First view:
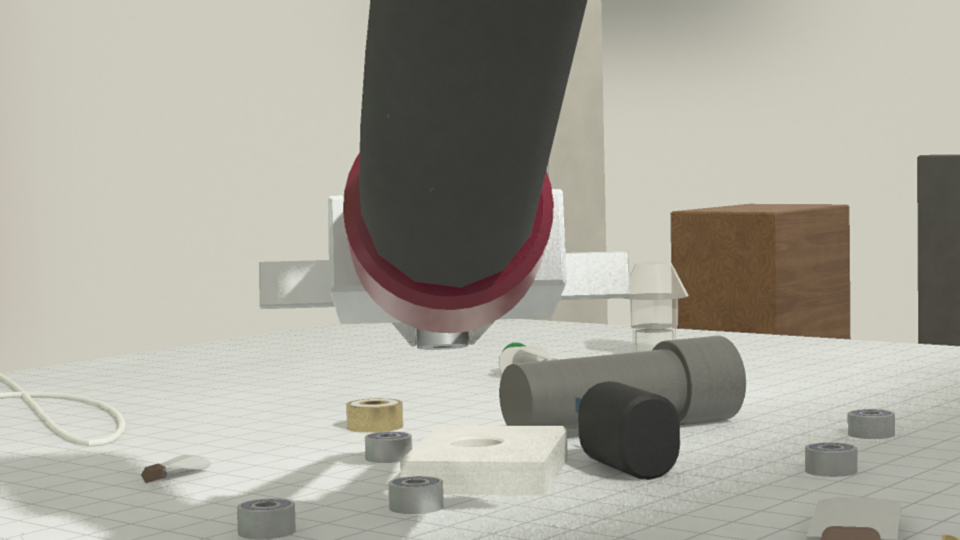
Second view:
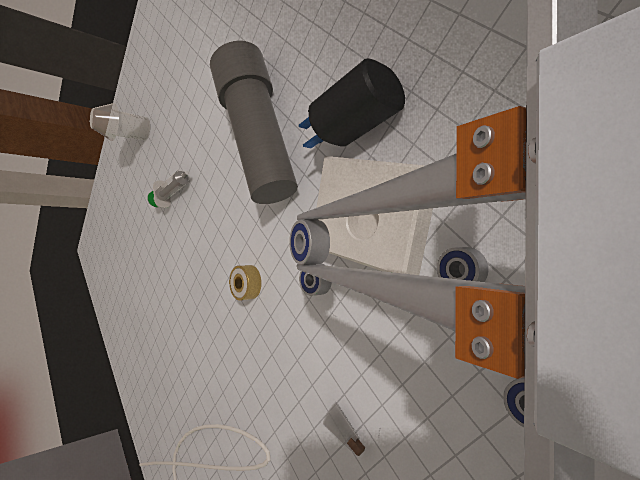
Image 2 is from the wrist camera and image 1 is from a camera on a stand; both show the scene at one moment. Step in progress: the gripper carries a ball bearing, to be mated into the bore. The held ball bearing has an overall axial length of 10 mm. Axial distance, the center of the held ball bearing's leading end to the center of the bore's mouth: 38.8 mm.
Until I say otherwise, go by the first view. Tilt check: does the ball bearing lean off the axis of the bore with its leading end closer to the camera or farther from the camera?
closer
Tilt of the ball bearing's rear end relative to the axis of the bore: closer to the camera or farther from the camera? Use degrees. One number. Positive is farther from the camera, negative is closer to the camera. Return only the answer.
14
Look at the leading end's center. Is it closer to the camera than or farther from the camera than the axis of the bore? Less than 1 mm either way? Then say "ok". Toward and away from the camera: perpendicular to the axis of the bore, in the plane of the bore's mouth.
closer
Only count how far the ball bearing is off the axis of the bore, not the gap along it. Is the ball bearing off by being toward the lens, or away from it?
Toward the lens, 6.7 mm.
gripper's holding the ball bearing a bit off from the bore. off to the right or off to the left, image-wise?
to the left
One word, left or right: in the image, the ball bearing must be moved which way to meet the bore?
right
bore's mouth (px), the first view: (475, 441)
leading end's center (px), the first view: (442, 346)
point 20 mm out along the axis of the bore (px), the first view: (474, 391)
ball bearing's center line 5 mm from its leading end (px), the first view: (442, 334)
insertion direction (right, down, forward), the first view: [0.03, 1.00, 0.08]
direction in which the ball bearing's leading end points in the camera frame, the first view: [0.05, 0.99, -0.16]
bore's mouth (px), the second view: (361, 219)
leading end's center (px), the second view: (318, 242)
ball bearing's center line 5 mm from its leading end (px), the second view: (308, 242)
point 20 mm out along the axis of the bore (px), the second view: (336, 218)
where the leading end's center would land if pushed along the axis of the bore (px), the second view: (371, 242)
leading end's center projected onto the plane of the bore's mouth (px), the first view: (445, 445)
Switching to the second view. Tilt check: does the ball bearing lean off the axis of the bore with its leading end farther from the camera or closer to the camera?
closer
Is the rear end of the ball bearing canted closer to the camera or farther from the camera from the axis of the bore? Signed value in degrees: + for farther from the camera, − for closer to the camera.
13
